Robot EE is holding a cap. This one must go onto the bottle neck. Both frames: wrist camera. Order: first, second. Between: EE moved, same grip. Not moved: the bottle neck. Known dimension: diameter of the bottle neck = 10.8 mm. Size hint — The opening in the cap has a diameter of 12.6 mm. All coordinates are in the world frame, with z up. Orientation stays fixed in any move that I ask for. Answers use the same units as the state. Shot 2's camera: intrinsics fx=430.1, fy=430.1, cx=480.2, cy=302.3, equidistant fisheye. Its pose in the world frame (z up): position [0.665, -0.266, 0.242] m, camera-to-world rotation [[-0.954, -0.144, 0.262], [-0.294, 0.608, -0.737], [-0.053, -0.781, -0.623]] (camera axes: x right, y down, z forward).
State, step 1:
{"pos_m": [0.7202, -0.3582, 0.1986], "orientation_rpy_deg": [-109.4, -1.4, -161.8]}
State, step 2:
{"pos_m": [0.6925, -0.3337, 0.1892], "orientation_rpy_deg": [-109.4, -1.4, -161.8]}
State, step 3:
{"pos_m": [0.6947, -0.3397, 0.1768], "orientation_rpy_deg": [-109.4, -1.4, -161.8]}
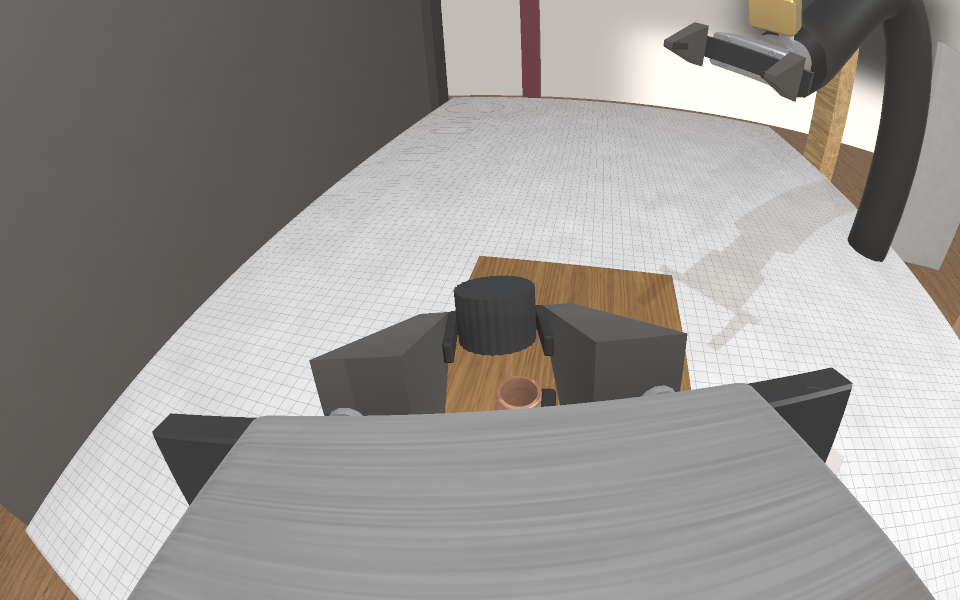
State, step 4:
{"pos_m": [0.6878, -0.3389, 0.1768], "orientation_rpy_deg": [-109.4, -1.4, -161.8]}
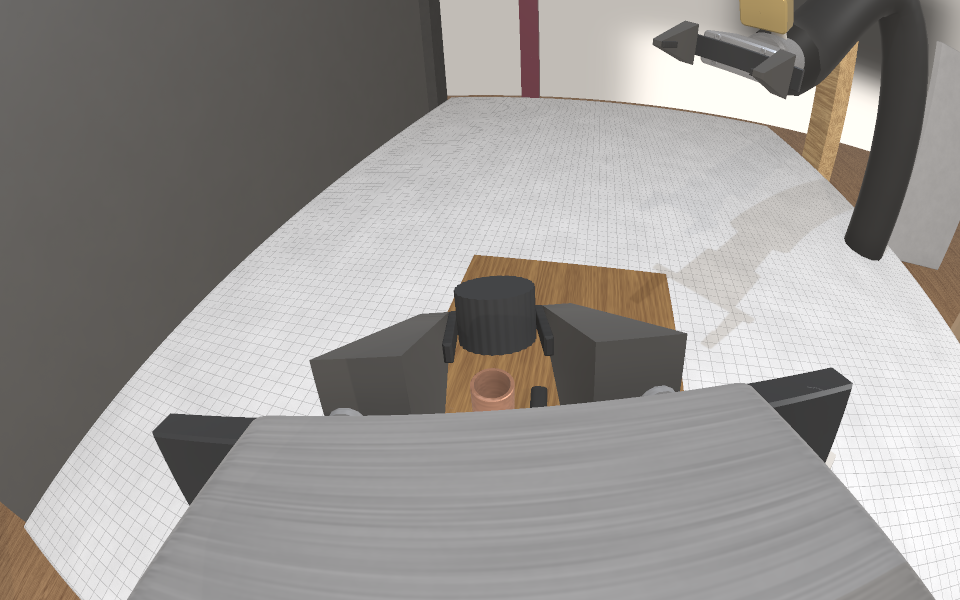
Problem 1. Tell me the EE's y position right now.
-0.3389
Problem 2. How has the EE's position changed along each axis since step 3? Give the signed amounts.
[-0.0069, 0.0008, 0.0000]
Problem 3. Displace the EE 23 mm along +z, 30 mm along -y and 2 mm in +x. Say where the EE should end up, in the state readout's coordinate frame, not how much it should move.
[0.6898, -0.3689, 0.1998]
